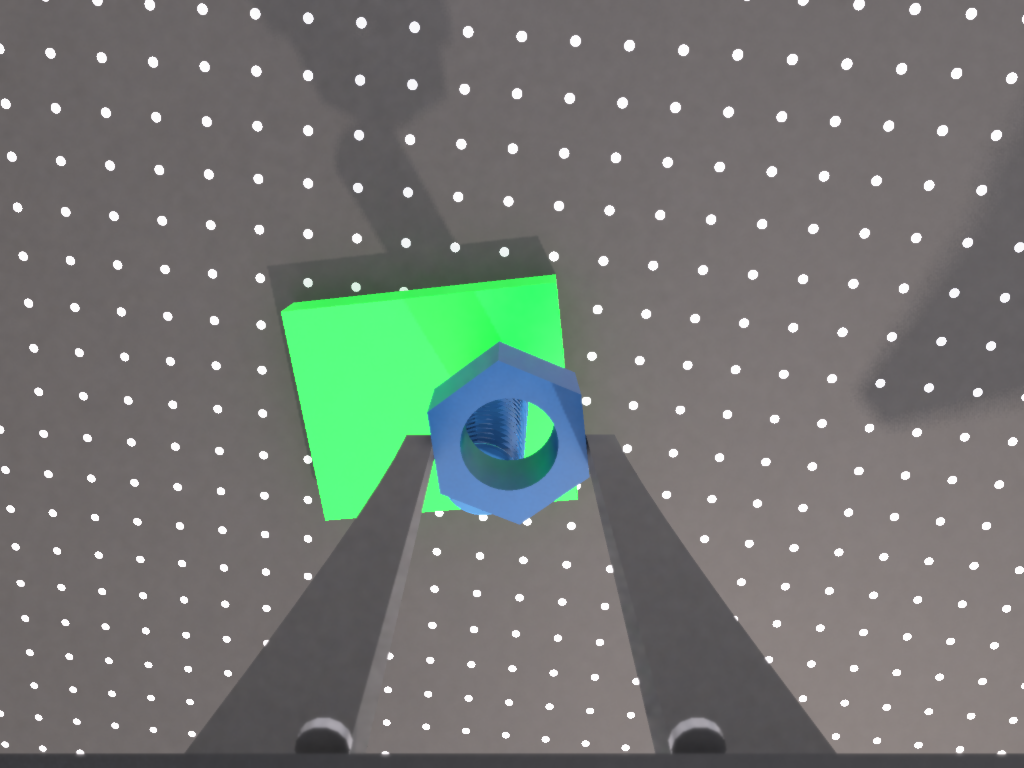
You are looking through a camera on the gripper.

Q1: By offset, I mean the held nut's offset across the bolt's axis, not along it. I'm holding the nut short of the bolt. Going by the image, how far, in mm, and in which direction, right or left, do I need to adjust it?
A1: 3.9 mm, left
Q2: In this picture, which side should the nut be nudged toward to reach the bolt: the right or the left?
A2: It should be nudged toward the left.
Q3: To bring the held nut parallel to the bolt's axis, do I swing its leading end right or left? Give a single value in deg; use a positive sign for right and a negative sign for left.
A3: 3
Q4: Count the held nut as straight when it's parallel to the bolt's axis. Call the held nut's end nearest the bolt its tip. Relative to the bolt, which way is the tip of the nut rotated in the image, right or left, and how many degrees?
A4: Left, 3 degrees
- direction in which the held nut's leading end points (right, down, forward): [0.00, -0.29, 0.96]
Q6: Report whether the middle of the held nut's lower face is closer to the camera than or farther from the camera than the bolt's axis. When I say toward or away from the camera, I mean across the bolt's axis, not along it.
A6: closer
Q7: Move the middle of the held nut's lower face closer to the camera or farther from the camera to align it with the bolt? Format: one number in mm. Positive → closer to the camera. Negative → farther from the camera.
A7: -19.2
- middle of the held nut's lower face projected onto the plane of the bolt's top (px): [510, 411]
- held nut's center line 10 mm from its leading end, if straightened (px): [506, 434]
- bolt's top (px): [481, 480]
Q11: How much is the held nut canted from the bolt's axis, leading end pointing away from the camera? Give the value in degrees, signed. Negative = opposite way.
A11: 2
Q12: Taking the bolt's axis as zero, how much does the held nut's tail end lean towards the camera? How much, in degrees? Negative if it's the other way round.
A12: 2
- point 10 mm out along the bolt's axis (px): [477, 499]
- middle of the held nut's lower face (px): [509, 418]
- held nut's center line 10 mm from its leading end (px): [509, 433]
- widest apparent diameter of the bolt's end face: 74 px
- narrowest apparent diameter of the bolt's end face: 67 px
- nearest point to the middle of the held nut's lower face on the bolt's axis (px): [479, 489]
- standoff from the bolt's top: 5.0 mm
